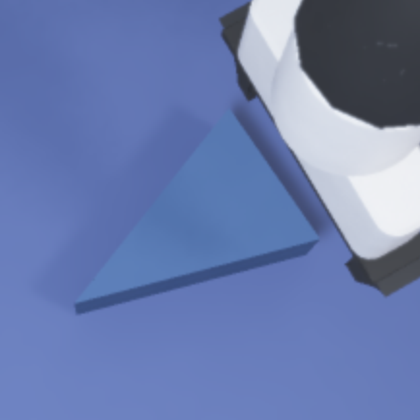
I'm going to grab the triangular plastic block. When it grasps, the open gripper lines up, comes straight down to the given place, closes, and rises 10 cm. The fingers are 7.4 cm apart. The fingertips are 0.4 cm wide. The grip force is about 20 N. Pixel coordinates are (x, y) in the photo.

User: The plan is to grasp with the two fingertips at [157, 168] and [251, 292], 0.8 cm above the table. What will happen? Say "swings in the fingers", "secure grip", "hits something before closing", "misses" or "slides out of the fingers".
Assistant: secure grip
